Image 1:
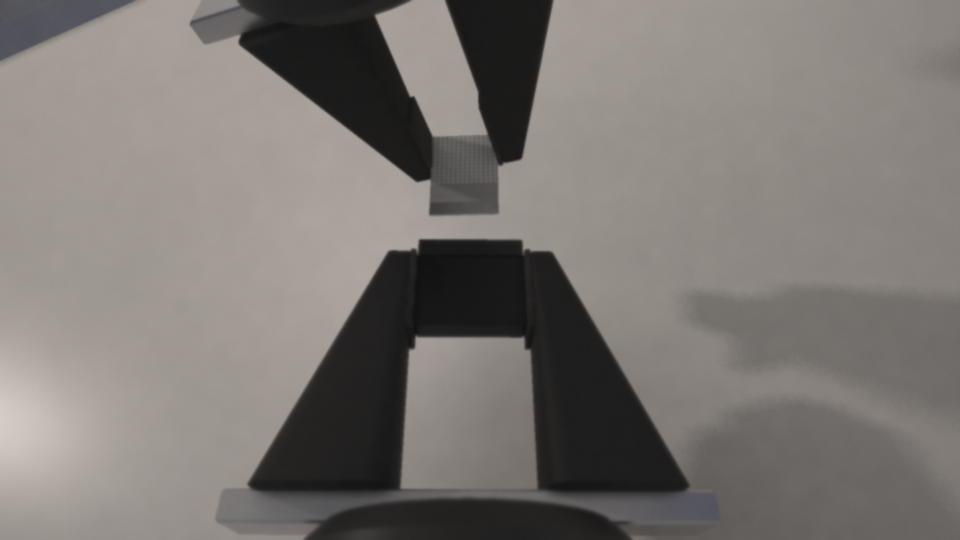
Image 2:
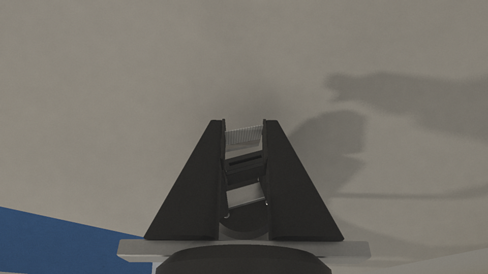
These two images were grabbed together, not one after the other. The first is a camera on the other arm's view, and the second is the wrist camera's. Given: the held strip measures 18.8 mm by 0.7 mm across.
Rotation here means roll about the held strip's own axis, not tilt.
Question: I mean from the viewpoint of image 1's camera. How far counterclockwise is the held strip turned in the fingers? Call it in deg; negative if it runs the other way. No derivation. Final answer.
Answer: -13
